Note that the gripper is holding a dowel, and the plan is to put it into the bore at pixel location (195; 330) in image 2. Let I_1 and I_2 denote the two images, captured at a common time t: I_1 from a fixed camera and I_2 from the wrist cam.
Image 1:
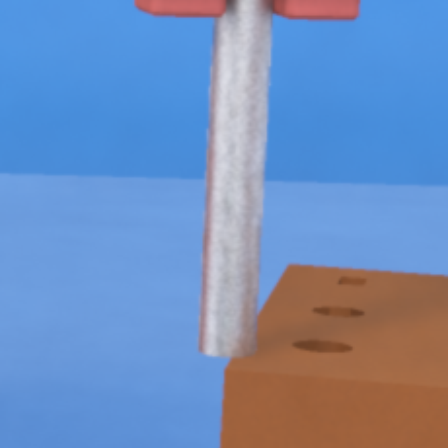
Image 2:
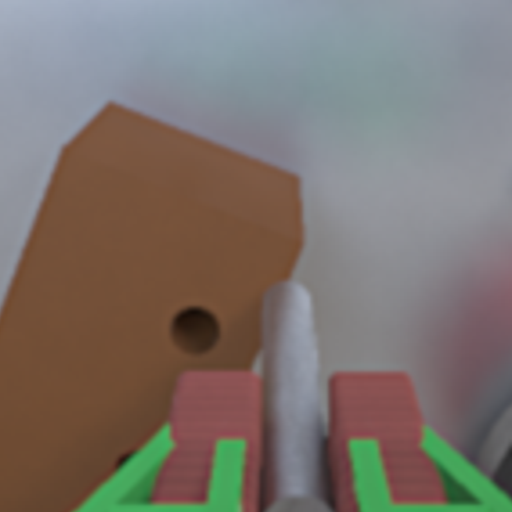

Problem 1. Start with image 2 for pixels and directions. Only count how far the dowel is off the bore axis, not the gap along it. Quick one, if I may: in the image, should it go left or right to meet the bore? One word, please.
left
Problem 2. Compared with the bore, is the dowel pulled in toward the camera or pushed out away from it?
Pulled in
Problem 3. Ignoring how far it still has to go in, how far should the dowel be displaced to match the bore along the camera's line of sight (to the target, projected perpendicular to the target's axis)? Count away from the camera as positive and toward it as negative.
+4.8 mm
